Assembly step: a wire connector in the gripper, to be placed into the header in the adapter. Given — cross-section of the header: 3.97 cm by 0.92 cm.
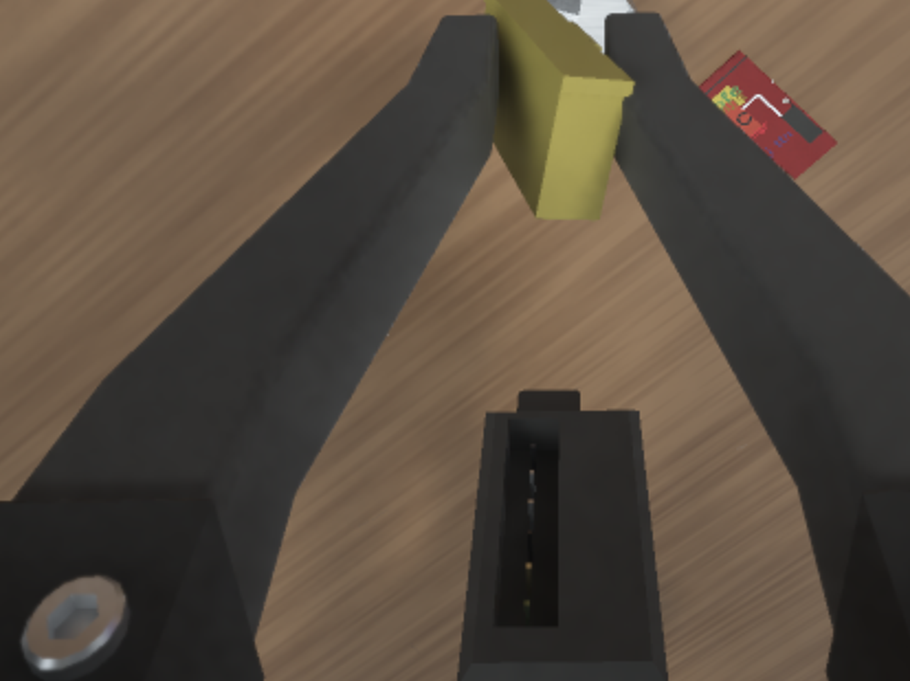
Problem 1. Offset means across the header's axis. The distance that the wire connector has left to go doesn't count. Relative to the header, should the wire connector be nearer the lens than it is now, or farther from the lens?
Nearer

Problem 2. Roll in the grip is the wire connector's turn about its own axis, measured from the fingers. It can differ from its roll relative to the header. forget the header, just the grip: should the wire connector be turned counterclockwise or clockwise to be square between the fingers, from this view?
clockwise

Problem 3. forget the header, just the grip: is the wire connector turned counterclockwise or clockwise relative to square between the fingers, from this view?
counterclockwise

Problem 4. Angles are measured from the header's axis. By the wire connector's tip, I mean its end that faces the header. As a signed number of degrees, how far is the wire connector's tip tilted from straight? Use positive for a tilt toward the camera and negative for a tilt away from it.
+5°

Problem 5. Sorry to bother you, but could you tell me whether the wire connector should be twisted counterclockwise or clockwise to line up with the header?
Clockwise

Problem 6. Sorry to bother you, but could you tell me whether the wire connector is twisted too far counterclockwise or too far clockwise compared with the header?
Counterclockwise

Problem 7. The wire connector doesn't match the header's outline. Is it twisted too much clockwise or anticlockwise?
anticlockwise

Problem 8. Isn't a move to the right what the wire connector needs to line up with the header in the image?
No

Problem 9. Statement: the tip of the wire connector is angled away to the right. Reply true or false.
false

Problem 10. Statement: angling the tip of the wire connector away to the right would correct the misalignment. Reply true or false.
true

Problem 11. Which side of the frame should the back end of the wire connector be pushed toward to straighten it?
Left
